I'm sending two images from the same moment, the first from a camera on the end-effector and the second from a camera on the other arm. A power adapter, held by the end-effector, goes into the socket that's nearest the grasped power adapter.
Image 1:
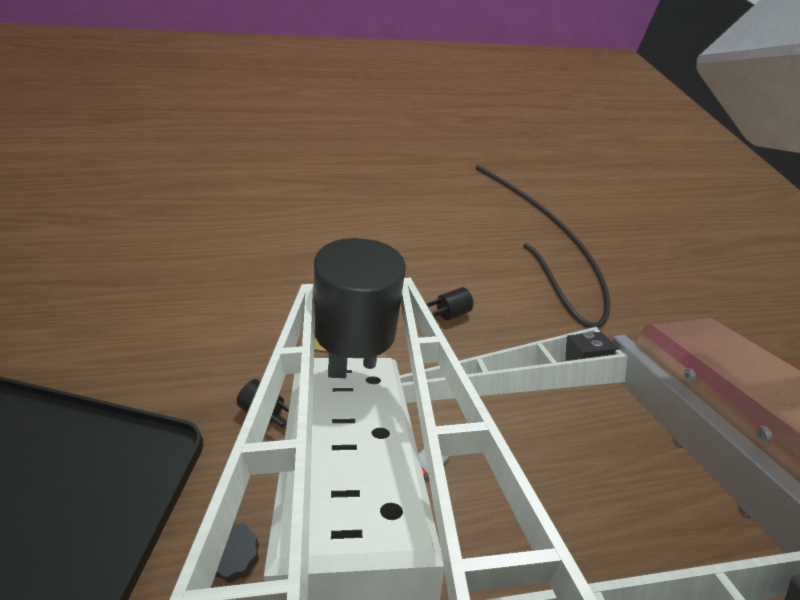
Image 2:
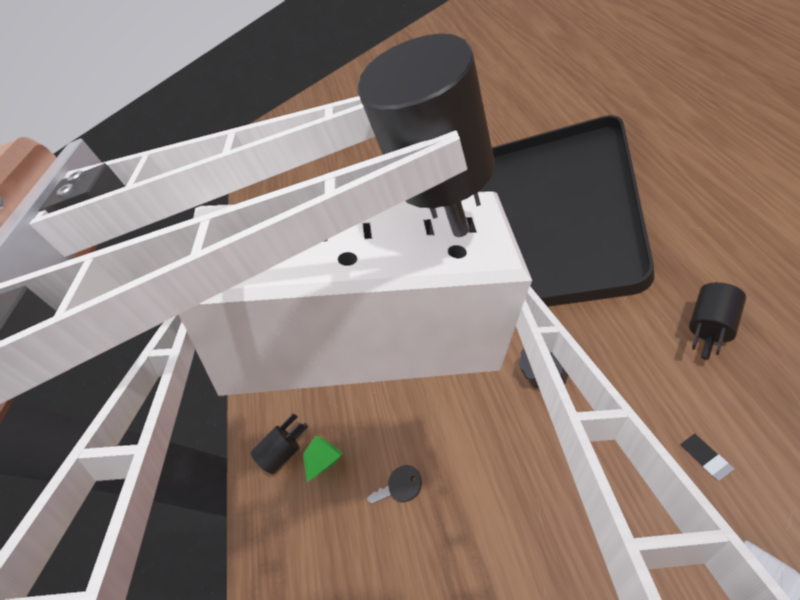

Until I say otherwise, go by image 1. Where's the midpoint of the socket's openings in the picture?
x=356, y=380
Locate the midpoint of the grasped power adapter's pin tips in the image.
x=353, y=364
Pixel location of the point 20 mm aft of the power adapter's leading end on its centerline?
x=356, y=323
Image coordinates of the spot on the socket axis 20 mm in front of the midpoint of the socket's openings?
x=359, y=329
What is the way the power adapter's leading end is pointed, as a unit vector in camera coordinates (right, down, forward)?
[-0.11, 0.75, 0.65]
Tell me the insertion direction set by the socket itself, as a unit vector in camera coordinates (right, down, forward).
[-0.07, 0.93, 0.36]
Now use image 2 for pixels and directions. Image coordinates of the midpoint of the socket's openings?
x=453, y=237
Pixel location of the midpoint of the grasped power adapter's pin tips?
x=458, y=217
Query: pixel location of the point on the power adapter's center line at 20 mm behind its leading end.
x=441, y=161
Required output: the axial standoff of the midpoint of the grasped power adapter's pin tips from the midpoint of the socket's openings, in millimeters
6 mm
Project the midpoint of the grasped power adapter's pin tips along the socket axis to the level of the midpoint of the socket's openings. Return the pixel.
x=455, y=233
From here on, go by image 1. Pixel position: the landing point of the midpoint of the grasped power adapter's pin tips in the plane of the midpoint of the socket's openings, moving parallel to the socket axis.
x=352, y=378
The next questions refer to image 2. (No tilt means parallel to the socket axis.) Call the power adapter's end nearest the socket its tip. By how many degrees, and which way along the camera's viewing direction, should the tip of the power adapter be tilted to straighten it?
6° toward the camera
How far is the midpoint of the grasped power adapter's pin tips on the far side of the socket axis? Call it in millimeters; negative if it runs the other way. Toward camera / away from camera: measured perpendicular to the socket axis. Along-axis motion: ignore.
2
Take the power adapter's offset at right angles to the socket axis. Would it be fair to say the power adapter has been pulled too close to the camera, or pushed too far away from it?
pushed
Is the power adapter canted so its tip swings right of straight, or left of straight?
Right
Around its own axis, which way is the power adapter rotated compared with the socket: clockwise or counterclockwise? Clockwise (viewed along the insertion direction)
clockwise
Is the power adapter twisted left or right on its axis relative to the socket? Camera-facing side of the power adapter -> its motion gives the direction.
left
